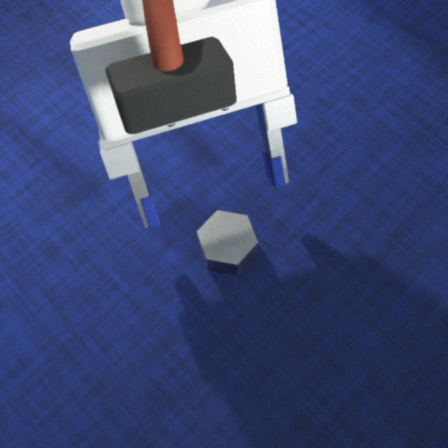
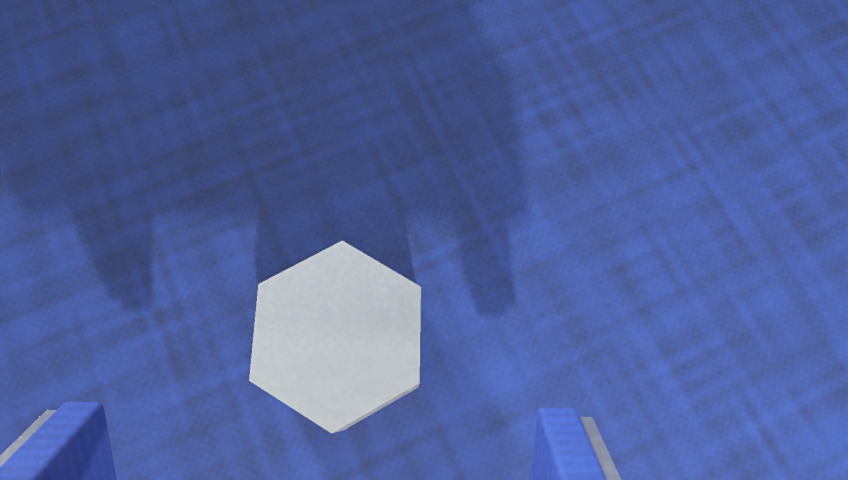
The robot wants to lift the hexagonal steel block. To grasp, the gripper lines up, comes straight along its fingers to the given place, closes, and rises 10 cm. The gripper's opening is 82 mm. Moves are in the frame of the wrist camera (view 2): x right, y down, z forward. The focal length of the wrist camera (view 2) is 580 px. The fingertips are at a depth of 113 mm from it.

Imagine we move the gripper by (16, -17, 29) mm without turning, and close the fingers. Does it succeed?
Yes.

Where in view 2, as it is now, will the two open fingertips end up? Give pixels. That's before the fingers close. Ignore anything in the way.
(240, 335) and (574, 340)

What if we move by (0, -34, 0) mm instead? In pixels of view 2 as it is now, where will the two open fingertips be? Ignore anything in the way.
(112, 273) and (532, 280)

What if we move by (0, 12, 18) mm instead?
(155, 468) and (517, 472)

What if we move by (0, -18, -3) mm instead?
(103, 355) and (535, 362)
